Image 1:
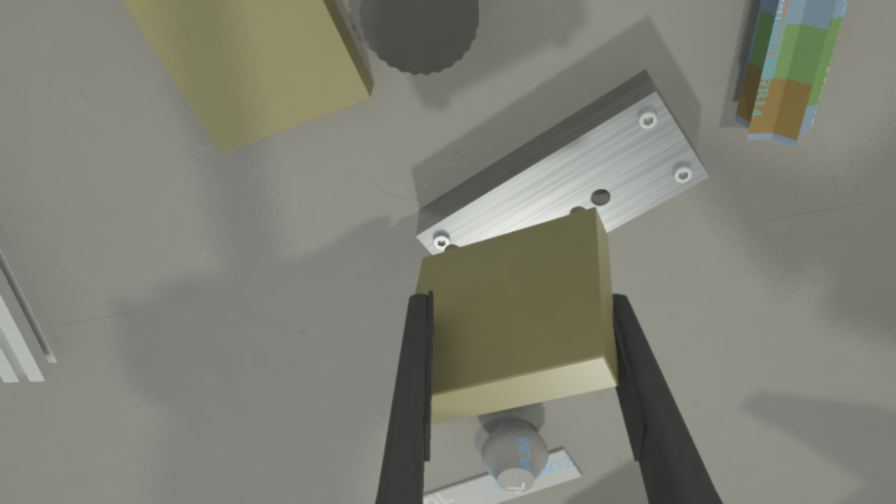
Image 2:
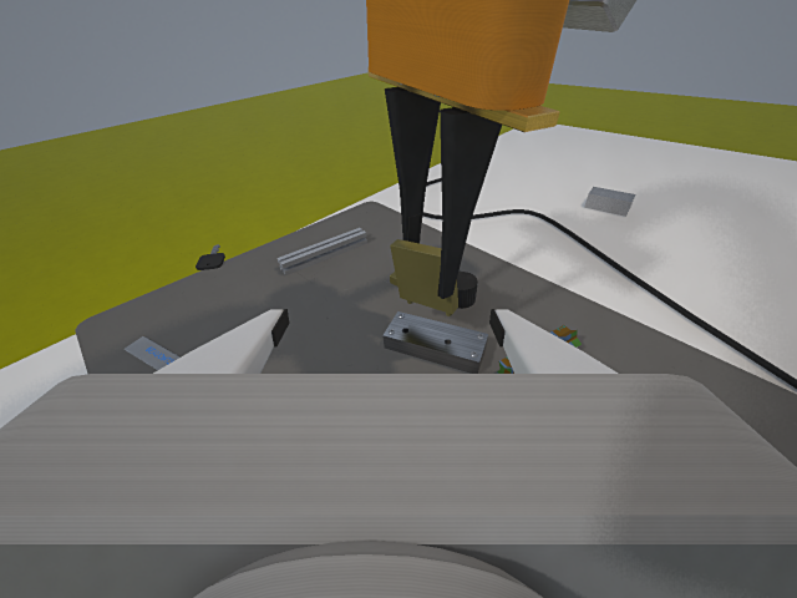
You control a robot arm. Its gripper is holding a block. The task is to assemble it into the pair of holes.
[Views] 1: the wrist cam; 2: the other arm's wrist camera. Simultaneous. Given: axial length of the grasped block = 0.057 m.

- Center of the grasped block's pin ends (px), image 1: (513, 231)
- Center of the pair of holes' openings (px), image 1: (546, 228)
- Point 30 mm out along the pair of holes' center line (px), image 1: (553, 291)
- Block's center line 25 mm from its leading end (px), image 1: (509, 294)
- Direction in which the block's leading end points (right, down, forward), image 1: [0.11, -0.63, 0.77]
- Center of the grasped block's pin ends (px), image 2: (429, 308)
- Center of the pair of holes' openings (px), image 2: (426, 336)
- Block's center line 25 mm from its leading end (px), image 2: (425, 283)
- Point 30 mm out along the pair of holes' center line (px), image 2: (426, 308)
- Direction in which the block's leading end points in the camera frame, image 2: [0.15, 0.77, 0.62]
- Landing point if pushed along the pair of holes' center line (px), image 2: (428, 323)
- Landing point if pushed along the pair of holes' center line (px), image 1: (511, 198)

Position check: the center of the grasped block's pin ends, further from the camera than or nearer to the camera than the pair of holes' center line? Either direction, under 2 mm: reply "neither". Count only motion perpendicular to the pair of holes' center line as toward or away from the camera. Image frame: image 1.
Nearer

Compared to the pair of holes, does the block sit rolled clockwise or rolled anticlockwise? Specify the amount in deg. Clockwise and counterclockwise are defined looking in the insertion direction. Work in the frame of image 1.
11 degrees clockwise

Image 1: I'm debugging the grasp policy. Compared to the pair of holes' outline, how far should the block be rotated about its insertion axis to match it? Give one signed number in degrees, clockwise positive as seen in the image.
-11°

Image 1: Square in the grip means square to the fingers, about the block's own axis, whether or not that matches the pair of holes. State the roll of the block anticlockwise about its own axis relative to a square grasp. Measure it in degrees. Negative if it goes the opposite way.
25

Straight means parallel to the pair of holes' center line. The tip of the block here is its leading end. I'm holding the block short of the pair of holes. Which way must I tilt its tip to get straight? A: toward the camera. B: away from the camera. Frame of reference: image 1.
B

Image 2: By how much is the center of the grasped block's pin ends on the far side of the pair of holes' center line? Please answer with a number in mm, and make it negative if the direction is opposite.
14.2
